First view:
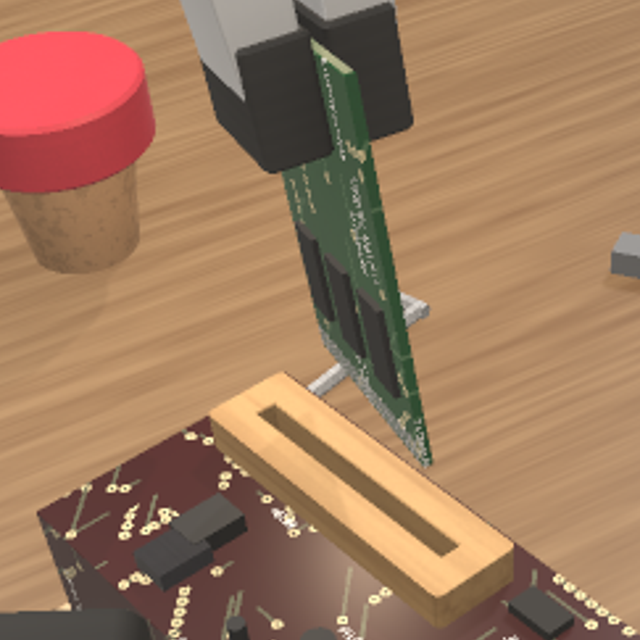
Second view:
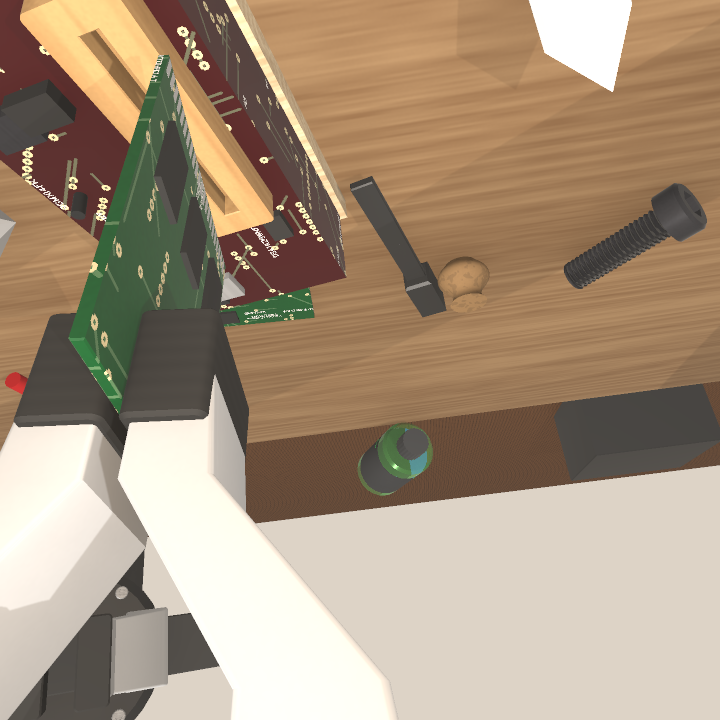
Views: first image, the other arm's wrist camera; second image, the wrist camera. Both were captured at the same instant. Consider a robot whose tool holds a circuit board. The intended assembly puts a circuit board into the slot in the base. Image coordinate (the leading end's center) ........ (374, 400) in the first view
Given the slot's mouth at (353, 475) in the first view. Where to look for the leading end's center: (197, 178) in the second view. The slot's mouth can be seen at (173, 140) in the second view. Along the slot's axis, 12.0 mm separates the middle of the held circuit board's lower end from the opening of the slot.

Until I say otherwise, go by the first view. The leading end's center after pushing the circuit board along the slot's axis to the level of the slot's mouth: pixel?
(380, 459)
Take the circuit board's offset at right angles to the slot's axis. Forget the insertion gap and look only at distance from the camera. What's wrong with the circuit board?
Too far from the camera.
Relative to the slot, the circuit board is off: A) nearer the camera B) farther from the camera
B
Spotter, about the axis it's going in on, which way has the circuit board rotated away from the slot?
Clockwise
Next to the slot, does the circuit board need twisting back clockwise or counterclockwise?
counterclockwise
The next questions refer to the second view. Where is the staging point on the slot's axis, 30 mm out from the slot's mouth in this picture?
(166, 266)
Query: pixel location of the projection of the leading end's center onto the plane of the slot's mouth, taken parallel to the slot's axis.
(199, 131)
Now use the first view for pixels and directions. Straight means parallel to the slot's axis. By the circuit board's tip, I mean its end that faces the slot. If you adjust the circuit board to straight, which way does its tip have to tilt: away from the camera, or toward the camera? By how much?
Away from the camera, 9 degrees
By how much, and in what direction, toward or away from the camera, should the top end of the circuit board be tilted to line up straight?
9° toward the camera
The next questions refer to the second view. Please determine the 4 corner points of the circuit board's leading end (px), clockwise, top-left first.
(159, 56), (169, 56), (225, 264), (217, 265)
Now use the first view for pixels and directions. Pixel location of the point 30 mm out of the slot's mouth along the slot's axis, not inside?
(334, 318)
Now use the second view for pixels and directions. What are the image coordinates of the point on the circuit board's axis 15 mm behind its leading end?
(187, 233)
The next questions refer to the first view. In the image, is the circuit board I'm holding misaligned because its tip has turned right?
Yes
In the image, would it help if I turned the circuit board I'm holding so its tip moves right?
No
